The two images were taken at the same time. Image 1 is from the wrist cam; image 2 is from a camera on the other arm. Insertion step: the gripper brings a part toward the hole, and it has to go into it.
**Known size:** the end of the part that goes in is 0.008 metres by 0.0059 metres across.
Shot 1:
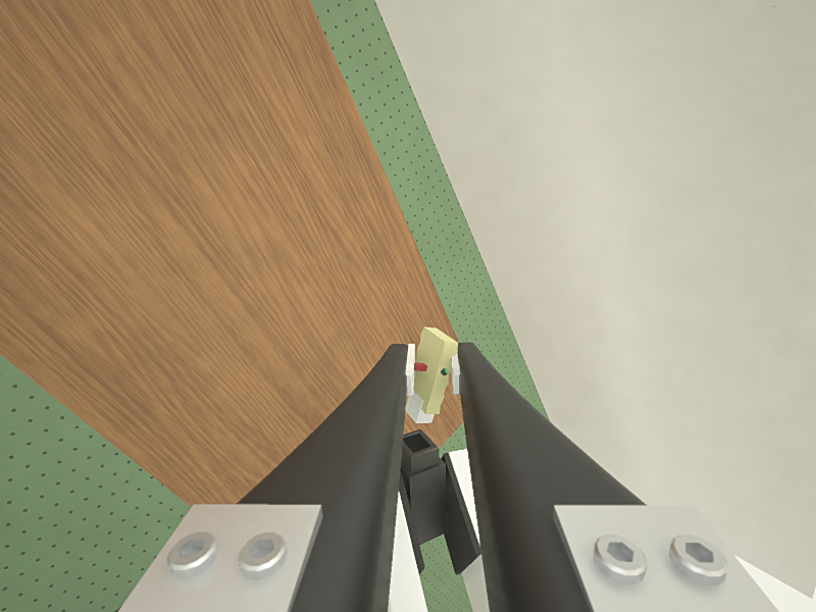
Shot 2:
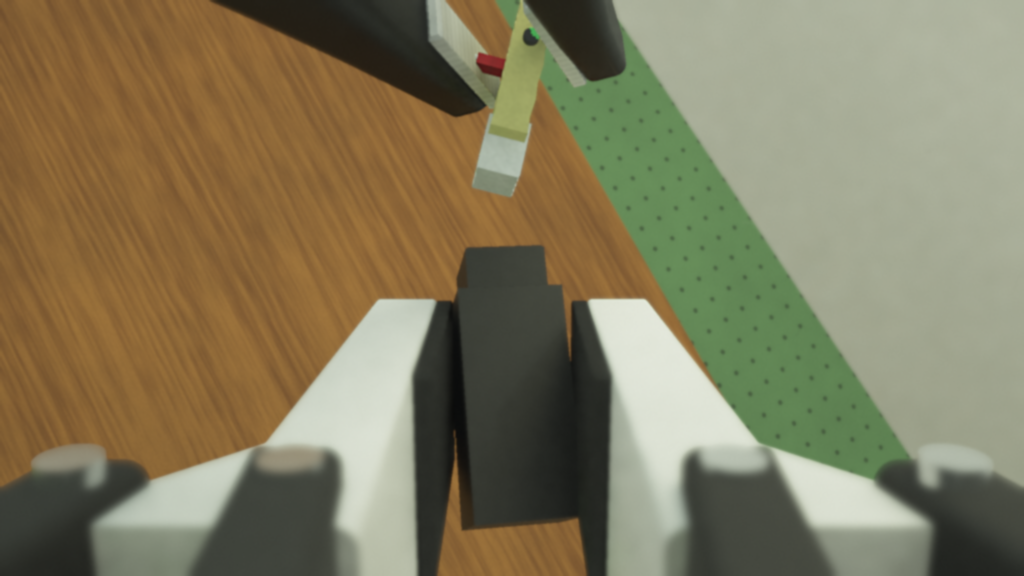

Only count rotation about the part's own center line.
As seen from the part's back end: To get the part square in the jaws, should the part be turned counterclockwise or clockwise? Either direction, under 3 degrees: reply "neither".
clockwise

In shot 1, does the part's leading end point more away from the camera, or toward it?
away
